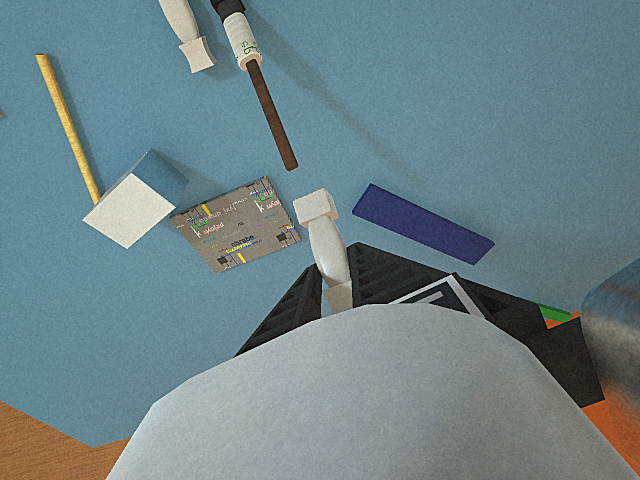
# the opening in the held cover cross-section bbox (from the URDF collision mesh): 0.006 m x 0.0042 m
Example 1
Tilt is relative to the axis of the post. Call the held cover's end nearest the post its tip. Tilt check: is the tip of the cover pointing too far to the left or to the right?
right
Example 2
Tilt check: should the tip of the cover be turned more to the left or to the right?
left
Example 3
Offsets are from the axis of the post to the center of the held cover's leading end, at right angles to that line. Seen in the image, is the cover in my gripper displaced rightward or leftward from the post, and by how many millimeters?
Rightward, 3.0 mm
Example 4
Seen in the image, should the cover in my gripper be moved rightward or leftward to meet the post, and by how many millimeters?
Leftward, 3.0 mm
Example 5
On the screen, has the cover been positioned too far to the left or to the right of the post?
It has been positioned too far to the right.
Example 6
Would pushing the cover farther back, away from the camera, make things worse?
No
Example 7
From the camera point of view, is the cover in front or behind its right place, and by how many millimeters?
In front, 6.7 mm
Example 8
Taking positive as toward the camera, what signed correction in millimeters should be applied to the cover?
-6.7 mm
